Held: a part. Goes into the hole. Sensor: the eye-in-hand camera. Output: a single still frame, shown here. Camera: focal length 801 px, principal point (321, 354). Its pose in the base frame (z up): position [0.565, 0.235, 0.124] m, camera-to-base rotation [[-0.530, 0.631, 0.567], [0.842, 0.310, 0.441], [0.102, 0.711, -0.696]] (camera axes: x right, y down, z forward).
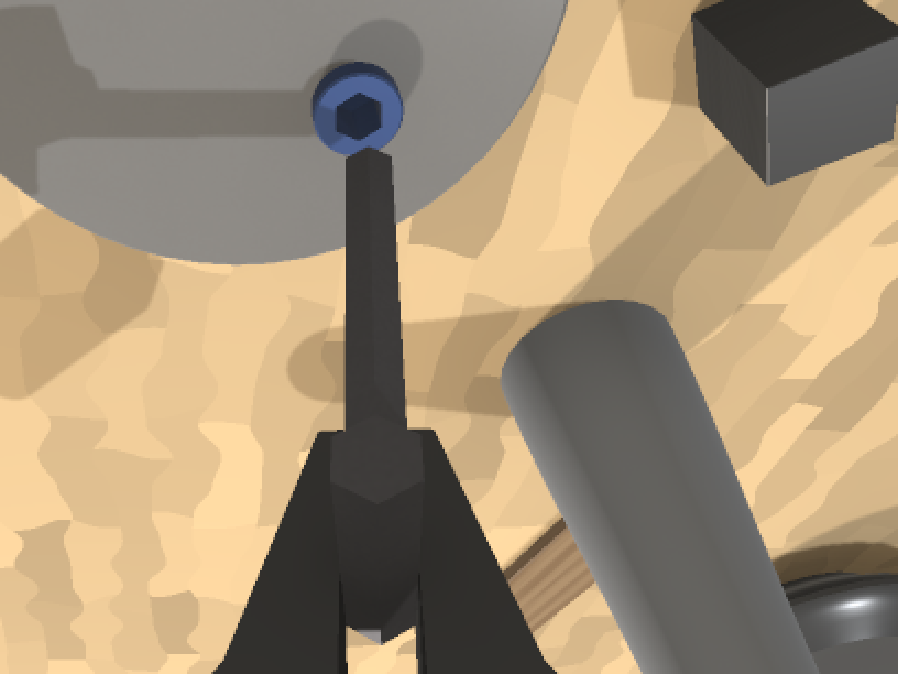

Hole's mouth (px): (358, 117)
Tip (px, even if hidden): (368, 166)
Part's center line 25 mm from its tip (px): (371, 282)
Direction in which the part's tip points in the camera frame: [0.02, -0.76, 0.64]
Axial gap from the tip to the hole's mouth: 10 mm
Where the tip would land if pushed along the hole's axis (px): (360, 132)
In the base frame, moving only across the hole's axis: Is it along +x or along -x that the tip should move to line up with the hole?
-x
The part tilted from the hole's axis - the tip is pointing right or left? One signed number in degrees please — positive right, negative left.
8
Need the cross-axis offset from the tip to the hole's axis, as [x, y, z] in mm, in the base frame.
[-2.1, -1.7, 0.0]
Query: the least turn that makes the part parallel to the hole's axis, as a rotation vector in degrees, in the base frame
[-4, -7, 0]
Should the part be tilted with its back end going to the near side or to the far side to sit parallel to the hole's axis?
Near side
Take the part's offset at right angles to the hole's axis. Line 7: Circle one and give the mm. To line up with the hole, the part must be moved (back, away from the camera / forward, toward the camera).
Forward, toward the camera, 3 mm
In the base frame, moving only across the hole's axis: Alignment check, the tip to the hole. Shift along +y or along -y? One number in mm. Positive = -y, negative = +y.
2
